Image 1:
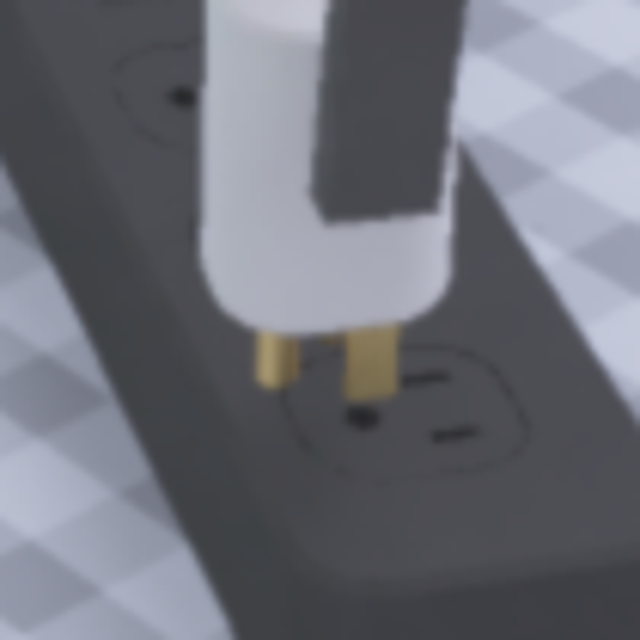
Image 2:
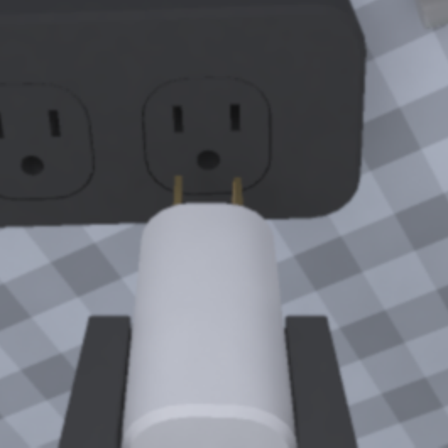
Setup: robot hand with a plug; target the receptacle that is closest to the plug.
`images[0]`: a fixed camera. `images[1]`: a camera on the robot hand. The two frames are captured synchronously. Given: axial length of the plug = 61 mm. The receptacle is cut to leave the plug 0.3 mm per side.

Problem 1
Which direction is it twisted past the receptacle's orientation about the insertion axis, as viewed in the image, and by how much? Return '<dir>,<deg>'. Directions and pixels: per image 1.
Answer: clockwise,4
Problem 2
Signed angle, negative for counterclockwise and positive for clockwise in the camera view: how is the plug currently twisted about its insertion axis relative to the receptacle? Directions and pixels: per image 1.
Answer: 4°
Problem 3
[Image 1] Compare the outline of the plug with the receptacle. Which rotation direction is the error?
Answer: Clockwise
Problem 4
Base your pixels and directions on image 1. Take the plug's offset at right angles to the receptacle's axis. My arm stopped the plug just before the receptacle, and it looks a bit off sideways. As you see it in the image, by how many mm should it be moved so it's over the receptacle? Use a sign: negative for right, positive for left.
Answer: -11.6 mm
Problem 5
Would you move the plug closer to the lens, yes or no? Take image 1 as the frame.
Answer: No
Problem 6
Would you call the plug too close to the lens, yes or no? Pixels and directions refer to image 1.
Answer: Yes
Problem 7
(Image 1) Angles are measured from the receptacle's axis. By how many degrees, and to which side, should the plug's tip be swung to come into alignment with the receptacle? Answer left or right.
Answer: 2 degrees, left
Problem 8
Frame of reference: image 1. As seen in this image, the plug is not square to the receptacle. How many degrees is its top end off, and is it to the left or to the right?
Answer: 2 degrees, to the left
